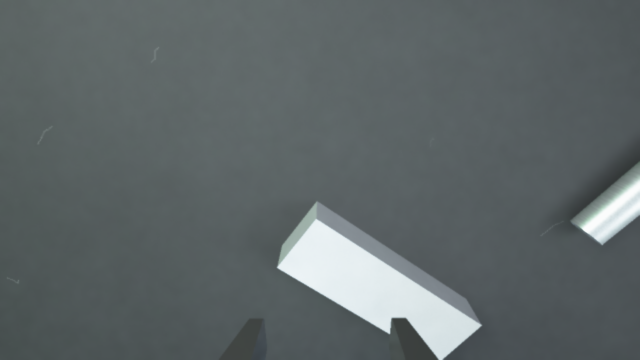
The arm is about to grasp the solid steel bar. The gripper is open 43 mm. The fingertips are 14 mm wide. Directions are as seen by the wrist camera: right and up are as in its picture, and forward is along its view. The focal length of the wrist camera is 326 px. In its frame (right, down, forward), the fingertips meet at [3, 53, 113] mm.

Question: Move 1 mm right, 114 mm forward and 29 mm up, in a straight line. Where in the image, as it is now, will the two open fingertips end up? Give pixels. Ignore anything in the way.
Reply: [293, 214] and [355, 213]

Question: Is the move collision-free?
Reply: No.

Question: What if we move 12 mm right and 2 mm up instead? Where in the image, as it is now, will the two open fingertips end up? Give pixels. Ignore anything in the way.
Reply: [299, 325] and [423, 324]

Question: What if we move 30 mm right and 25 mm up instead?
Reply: [352, 259] and [477, 258]
